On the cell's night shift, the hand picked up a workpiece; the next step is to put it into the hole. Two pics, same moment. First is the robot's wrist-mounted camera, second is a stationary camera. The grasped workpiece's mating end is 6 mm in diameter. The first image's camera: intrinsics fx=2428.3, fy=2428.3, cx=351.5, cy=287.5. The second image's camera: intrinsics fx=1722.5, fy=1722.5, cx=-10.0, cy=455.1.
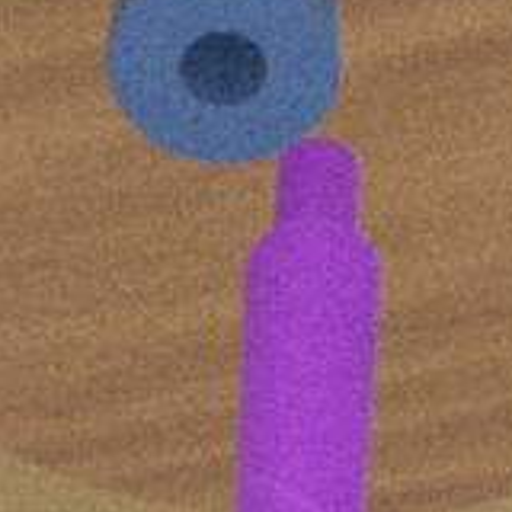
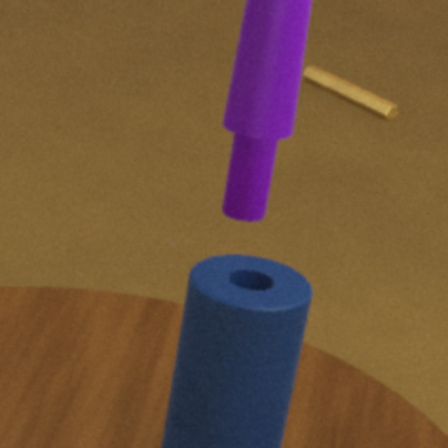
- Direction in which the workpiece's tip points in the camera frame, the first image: [0.02, -0.62, 0.78]
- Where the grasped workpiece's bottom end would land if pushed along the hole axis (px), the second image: (228, 296)
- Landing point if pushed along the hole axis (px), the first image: (317, 76)
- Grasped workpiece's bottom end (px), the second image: (243, 214)
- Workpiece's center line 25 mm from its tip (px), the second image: (273, 35)
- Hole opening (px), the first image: (223, 69)
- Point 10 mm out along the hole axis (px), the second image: (262, 216)
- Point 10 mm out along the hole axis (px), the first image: (220, 141)
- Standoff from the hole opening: 13 mm
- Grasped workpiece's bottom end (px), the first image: (318, 169)
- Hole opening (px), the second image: (251, 280)
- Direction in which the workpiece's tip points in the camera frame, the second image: [-0.09, 0.87, 0.48]
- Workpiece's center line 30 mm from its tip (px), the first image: (302, 445)

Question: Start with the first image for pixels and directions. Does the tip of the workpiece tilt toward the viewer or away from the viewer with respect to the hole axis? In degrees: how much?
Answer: Toward, 1°

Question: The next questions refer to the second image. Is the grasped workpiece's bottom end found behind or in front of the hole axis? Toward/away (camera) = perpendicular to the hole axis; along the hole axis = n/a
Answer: In front
